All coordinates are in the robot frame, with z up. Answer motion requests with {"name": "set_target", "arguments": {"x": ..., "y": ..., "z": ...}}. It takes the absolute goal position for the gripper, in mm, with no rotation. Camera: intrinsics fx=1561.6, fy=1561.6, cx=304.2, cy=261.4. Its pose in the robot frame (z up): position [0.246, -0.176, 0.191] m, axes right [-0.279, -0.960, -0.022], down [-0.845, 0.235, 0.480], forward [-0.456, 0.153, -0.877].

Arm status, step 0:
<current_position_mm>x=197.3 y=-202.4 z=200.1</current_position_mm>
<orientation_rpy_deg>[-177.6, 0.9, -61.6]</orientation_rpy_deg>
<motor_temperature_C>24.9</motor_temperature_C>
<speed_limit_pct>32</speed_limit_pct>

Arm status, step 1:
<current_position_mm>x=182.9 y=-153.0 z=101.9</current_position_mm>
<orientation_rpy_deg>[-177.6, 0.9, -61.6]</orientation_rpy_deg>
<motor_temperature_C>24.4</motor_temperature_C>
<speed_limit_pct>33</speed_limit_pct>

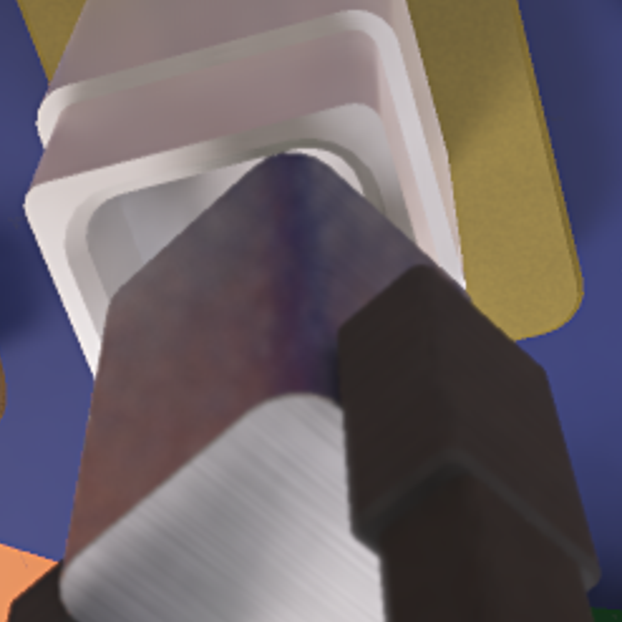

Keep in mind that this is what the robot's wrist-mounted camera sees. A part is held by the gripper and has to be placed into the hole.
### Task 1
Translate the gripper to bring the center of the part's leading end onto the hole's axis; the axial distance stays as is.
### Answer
{"name": "set_target", "arguments": {"x": 180.0, "y": -147.6, "z": 101.9}}

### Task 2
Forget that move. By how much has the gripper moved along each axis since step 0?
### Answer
x=-14.4 y=49.4 z=-98.2

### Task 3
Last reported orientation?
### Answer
[-177.6, 0.9, -61.6]

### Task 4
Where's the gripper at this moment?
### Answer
x=182.9 y=-153.0 z=101.9
